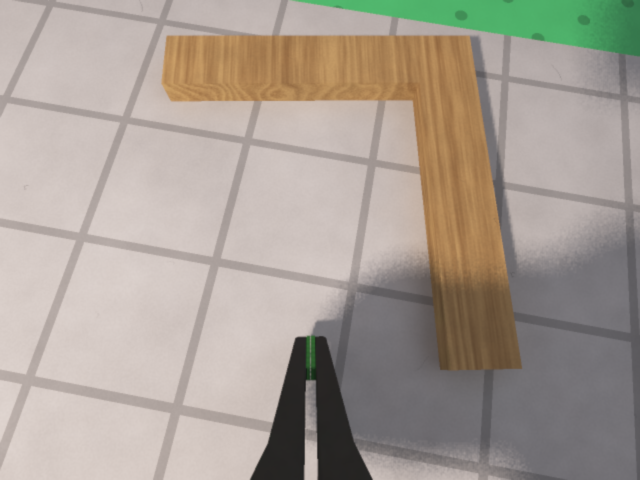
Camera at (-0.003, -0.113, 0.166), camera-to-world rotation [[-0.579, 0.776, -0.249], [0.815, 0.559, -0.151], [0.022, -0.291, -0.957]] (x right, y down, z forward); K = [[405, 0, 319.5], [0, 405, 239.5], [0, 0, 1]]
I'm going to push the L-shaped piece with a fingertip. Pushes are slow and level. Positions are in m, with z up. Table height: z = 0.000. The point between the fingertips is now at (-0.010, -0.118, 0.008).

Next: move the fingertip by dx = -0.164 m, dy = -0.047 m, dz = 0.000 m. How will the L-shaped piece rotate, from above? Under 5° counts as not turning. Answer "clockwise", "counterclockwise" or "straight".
straight
